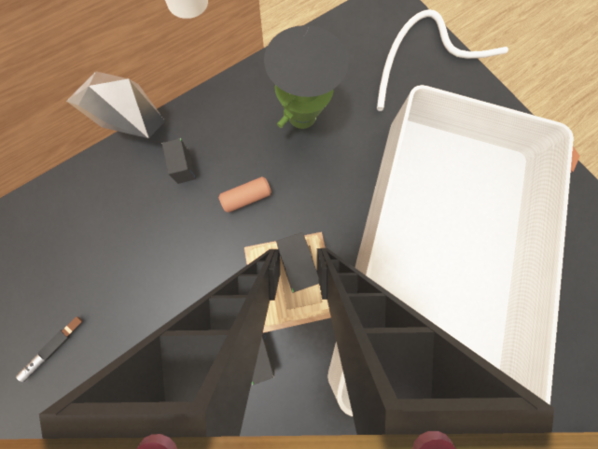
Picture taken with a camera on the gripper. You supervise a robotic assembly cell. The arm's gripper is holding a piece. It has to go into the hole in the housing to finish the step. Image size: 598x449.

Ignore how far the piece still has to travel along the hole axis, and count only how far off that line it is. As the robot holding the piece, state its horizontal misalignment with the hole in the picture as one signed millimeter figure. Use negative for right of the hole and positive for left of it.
+1 mm

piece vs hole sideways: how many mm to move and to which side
1 mm, right

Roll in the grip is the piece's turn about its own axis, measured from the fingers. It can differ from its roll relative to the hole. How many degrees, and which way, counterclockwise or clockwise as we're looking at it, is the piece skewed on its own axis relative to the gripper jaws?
18 degrees counterclockwise

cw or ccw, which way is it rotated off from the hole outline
ccw

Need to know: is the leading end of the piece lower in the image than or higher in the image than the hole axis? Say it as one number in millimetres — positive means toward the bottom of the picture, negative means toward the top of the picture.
-6

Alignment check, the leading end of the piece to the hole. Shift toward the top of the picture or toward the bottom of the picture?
down

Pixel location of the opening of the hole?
(298, 276)

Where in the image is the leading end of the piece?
(297, 265)

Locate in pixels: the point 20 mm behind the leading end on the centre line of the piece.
(298, 261)

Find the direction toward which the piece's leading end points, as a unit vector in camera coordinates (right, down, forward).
[-0.03, 0.23, 0.97]

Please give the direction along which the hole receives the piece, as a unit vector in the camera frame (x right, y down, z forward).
[-0.03, 0.23, 0.97]

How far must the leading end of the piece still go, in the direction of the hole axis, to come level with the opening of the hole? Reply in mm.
Can't tell exactly when looking along the axis: about 0 to 5 mm. A side view would help.

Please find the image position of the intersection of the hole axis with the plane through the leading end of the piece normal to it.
(298, 276)

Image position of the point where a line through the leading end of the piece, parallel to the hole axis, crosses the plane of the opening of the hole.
(296, 265)
